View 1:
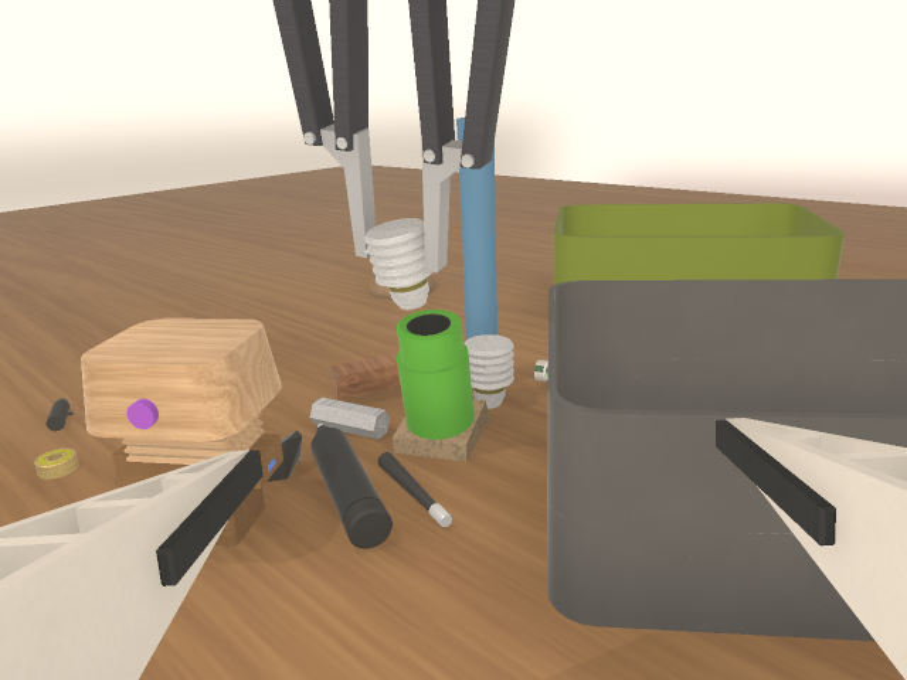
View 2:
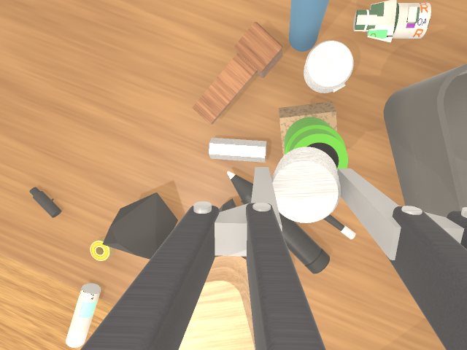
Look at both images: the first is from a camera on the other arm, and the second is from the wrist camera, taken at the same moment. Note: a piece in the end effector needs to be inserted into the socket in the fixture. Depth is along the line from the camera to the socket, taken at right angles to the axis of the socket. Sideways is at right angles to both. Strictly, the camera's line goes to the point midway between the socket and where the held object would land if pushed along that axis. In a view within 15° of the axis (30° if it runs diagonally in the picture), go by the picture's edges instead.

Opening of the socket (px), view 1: [428, 324]
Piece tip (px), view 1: [412, 303]
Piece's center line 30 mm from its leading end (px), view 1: [396, 238]
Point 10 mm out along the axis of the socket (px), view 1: [426, 303]
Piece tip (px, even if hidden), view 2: [307, 168]
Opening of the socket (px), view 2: [318, 162]
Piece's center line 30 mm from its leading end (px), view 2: [304, 189]
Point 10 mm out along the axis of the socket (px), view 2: [320, 167]
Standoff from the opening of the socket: 0.0095 m
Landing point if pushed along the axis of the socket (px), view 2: [305, 162]
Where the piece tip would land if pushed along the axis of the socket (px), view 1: [415, 323]

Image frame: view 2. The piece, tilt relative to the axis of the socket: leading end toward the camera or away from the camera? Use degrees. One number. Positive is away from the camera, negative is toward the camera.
3

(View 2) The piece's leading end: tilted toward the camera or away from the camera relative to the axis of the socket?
Away

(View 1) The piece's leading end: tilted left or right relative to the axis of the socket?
Right

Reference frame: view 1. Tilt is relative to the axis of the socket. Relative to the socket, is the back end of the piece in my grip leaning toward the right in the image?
No
